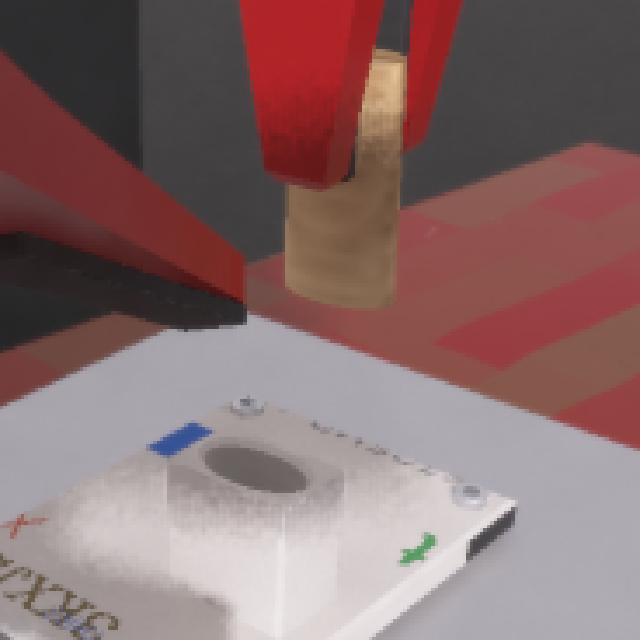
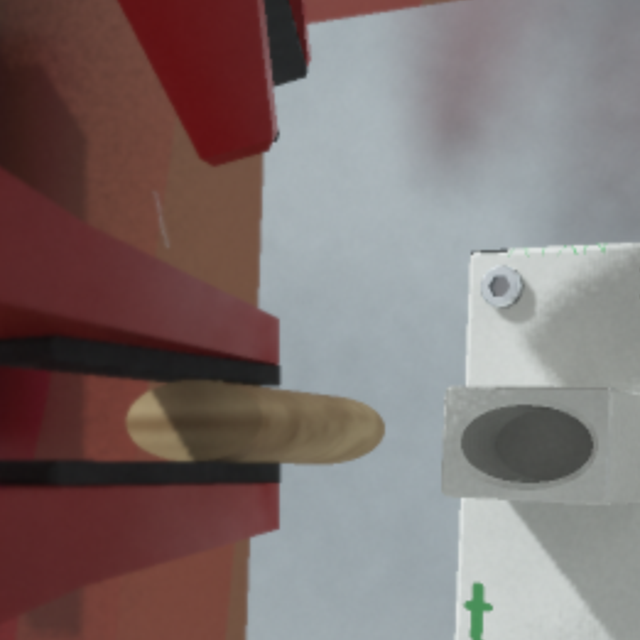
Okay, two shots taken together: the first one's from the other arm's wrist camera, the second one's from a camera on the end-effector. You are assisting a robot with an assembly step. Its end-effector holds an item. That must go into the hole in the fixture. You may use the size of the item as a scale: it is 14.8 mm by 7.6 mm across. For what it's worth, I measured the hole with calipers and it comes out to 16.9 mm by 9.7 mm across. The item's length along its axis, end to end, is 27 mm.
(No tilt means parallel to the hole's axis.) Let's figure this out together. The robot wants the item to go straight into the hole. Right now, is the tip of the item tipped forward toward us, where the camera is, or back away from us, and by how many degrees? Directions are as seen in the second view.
Back away from us, 2 degrees.
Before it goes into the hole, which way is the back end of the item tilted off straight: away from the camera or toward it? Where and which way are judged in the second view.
The back end is tilted 2° toward the camera.
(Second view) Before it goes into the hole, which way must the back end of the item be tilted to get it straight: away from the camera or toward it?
The back end must be tilted 2° away from the camera.
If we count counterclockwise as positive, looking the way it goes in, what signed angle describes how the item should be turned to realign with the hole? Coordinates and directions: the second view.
-2°
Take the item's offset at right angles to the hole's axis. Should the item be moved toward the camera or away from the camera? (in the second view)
toward the camera
